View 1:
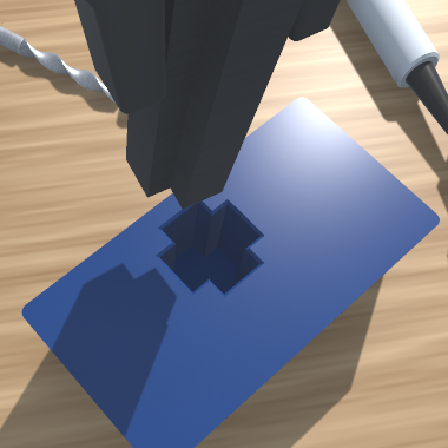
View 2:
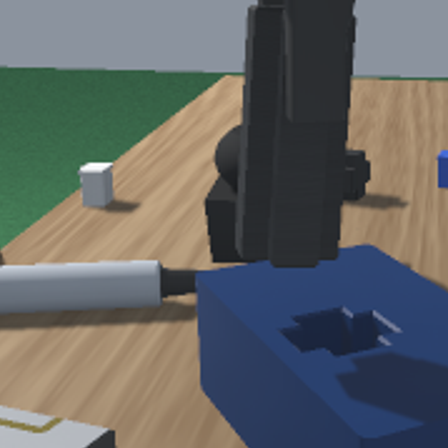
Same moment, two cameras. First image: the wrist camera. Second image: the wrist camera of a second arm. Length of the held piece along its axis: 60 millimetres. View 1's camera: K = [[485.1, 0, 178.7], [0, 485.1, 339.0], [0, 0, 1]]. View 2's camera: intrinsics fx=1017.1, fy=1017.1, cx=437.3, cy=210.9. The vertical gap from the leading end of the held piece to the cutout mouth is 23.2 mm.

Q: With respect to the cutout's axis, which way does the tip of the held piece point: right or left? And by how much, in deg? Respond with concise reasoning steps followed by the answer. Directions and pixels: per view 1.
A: Tip at (178, 162)
30 mm back along its center line: (199, 71)
If it were straight, that would be at (183, 63)
The difference has a component of 17.2 px right
At about 5.33 px/mm, that's 17.2 / 5.33 = 3.2 mm
Its top leans asin(3.2 / 30) = 6° that way, so its tip points left
Final answer: 6° left

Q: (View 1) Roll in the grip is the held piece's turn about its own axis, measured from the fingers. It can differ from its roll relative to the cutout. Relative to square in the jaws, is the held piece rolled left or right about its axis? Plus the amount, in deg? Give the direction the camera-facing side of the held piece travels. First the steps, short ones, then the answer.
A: Across its tip, its midline runs from (139, 179) to (216, 146)
Square in the fingers, that would run from (139, 179) to (216, 146)
So it's rolled about 0°
Final answer: 0°

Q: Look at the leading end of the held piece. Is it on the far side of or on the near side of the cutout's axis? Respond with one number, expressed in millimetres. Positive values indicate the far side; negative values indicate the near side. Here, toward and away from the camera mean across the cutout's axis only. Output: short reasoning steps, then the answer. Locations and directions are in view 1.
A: View 1: tip at (178, 162), cutout at (210, 245)
View 2: tip at (286, 255), cutout at (339, 330)
Let g be the gap along the axis, d the offset away from view 1's camera, and s the offset to the right in view 1
s ≈ -11.0 mm
In view 1 it looks 18.2 mm out along the axis: 0.46 g + 0.89 d + 0.07 s = 18.2
In view 2 it looks 18.6 mm out along the axis: 0.92 g + 0.15 d + 0.37 s = 18.6
Solving: g = 23.1 mm, d = 9.4 mm
Final answer: 9.4

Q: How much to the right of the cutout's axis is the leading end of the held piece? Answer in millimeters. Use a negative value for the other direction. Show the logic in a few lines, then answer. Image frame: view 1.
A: Tip at (178, 162), cutout at (210, 245)
Gap along the axis ≈ 23.2 mm
Pushed straight in, it lands at (176, 211)
Its miss has a component of 38.0 px left
Scale that way ≈ 3.44 px/mm
Offset = 38.0 / 3.44 = 11.0 mm
Final answer: -11.0

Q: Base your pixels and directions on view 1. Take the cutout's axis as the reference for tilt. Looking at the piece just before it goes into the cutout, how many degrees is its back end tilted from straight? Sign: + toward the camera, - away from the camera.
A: +2°

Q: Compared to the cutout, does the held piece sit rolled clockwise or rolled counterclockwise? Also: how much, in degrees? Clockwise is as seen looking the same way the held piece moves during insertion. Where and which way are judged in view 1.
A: 13° clockwise
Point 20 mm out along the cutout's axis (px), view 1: (218, 208)
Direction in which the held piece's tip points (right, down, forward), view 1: [-0.13, 0.22, 0.97]
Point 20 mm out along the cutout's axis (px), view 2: (339, 257)
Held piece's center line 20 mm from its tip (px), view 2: (291, 175)
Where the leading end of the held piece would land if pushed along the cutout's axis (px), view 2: (287, 341)

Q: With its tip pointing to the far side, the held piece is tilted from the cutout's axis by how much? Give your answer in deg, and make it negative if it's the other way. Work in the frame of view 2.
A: -5
